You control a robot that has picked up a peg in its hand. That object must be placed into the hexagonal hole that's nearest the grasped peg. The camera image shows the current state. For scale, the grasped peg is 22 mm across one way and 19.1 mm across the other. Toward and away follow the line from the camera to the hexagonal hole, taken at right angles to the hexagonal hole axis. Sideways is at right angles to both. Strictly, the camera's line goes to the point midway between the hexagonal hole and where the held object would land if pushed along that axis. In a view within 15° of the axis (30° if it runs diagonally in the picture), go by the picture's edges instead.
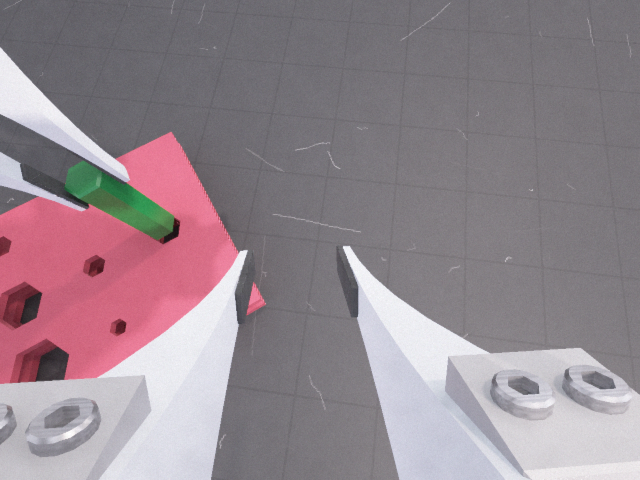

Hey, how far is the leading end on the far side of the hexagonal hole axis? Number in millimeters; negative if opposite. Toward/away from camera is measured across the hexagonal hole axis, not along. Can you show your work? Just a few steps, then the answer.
Leading end at (160, 224), hexagonal hole at (165, 228)
Gap along the axis ≈ 7.1 mm
Pushed straight in, it lands at (165, 228)
Its miss has a component of 0.0 px closer to the camera
Scale that way ≈ 1.32 px/mm
Offset = 0.0 / 1.32 = 0.0 mm
Final answer: 0.0

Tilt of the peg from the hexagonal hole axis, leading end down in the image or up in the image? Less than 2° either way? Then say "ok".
up

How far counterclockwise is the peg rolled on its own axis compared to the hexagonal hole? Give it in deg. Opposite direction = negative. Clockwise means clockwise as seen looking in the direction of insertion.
-1

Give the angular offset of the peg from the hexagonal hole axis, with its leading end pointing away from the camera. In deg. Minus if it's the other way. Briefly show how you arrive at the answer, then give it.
If it were straight, the peg would be seen about 32° from end-on
It's seen about 36° from end-on
Its tail end leans 36 - 32 = 4° farther from the camera, so its leading end points closer to the camera
Final answer: -4

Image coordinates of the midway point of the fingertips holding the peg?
(105, 189)

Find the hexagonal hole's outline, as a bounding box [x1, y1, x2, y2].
[150, 214, 180, 243]

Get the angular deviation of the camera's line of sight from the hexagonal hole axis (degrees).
31°

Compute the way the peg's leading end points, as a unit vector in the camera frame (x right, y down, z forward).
[0.15, 0.29, 0.95]
